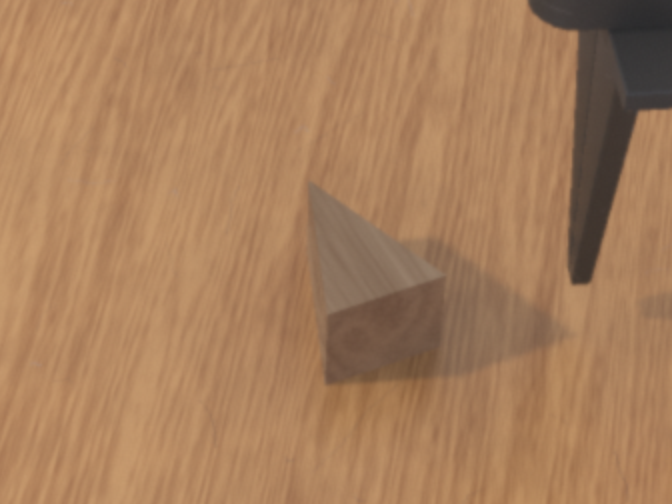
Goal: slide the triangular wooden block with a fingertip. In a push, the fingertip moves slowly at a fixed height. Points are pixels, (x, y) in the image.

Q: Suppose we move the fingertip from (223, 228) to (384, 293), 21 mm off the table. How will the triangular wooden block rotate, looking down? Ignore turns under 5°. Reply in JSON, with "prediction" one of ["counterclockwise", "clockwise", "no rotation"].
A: {"prediction": "no rotation"}
